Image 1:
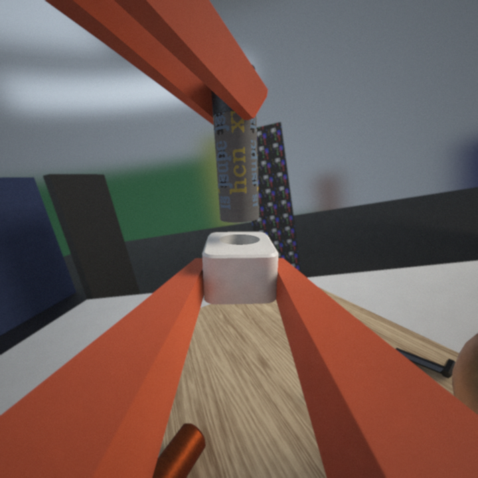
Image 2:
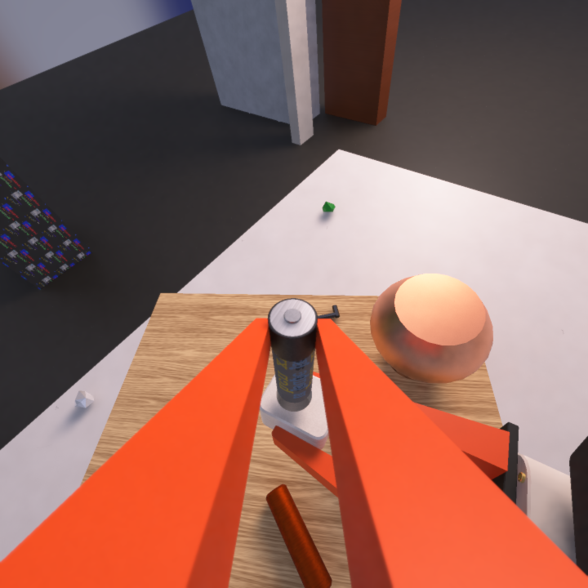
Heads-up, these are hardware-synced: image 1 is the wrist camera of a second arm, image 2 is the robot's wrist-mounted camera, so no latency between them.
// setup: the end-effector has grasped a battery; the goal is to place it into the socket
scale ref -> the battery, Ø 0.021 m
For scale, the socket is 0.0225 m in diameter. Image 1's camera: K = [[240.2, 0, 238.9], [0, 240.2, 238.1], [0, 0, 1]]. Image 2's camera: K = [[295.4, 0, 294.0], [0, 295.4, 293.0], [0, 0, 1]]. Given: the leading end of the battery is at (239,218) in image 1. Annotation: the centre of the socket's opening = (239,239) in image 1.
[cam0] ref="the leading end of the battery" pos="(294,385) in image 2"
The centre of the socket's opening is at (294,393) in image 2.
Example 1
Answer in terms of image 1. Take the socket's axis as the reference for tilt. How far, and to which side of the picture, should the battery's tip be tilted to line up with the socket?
3° to the left
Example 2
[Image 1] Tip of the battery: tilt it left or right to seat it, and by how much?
Left by 3°
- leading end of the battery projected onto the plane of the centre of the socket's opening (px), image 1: (239,239)
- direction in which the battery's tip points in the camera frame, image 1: [0.05, 0.96, 0.27]
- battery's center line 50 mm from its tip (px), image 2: (293,341)
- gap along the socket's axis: 11.3 mm
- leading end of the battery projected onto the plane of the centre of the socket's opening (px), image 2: (294,393)
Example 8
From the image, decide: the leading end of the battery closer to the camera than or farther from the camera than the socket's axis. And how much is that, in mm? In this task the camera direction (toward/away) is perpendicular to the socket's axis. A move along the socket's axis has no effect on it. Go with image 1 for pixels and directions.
0.0 mm
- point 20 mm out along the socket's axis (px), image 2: (294,378)
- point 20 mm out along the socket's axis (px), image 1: (239,202)
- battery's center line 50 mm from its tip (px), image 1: (234,117)
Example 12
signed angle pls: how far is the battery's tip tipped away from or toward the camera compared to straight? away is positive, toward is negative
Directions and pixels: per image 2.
+3°
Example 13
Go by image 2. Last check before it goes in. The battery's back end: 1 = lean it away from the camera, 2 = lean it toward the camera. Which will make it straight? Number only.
1
